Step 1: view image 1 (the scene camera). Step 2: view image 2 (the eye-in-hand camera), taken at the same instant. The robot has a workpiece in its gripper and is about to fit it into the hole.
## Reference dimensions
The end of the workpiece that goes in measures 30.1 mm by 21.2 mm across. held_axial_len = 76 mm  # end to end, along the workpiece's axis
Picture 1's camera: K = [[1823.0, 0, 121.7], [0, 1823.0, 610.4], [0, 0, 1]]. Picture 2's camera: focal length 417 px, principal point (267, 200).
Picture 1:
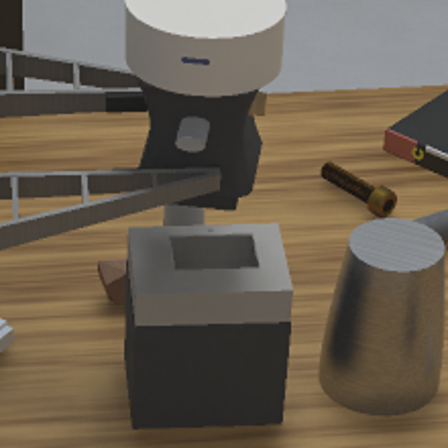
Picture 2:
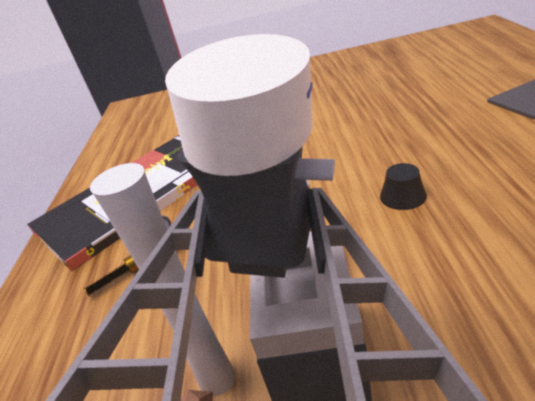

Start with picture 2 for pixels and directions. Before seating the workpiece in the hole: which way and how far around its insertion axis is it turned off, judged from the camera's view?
clockwise 13.7°

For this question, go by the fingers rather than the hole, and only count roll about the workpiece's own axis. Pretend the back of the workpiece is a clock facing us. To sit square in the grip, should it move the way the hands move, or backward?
It should move backward, 13.7°.

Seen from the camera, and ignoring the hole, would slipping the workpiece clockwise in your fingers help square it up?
No

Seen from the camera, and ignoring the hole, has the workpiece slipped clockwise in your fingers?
Yes

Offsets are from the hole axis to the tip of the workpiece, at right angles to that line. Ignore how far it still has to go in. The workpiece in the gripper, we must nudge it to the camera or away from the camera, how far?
Away from the camera, 5.2 mm.

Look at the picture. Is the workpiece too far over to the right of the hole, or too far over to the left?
left

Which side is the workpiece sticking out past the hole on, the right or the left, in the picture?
left

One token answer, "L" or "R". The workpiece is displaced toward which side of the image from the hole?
L

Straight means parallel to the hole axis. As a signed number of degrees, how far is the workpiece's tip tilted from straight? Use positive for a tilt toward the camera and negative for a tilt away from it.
-1.9°

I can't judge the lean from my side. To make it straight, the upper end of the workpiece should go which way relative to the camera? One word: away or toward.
away

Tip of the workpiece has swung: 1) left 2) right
1

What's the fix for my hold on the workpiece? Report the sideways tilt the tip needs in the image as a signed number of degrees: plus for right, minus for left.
5.5°
